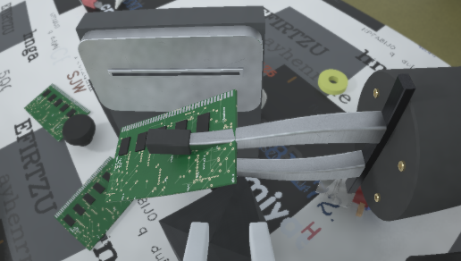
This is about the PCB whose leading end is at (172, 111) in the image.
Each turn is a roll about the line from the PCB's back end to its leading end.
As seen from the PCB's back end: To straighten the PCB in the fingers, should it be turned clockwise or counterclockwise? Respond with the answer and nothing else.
Clockwise
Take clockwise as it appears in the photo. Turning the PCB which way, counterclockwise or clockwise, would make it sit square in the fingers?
Clockwise
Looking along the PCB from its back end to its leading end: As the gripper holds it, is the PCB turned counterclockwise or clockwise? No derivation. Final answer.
Counterclockwise
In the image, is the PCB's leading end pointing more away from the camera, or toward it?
Away
